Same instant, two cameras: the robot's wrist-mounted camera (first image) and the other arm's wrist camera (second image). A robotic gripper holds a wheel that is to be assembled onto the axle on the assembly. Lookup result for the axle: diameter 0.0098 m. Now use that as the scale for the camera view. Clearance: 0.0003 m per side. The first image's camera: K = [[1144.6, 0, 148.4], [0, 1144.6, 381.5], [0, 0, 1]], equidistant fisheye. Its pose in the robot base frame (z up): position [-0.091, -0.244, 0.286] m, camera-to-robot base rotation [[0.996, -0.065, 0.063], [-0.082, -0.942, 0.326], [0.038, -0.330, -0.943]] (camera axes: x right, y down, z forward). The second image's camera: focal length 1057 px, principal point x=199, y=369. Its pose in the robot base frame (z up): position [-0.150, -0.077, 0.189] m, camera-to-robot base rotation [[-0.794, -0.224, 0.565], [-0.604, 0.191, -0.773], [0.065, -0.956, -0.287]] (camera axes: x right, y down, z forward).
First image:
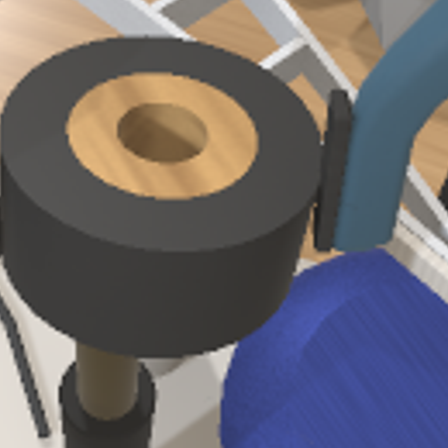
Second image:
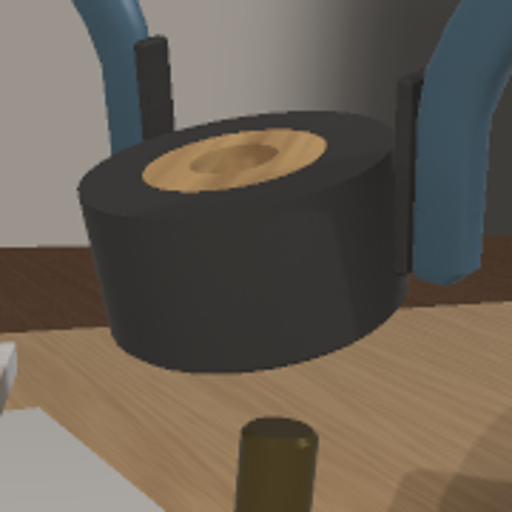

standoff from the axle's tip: 14.7 mm
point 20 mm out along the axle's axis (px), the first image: x=109, y=229
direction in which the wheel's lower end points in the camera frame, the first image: [-0.09, 0.59, 0.80]
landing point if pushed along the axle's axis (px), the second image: x=248, y=418

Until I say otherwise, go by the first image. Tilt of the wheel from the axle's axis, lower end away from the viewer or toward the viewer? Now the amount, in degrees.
17° toward

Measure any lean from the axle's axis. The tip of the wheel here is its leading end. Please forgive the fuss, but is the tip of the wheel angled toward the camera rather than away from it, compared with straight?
Yes
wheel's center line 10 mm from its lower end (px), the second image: x=244, y=227
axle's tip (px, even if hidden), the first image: x=108, y=296
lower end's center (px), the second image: x=257, y=304
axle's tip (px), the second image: x=280, y=427
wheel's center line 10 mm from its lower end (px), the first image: x=155, y=186
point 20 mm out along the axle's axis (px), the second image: x=295, y=268
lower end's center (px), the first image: x=148, y=245

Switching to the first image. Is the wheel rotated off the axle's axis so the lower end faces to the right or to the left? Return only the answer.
left
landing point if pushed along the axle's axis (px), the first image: x=144, y=293
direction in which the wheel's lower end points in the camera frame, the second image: [0.17, 0.87, 0.46]

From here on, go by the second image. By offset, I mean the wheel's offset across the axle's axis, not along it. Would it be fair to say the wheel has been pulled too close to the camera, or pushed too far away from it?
pushed
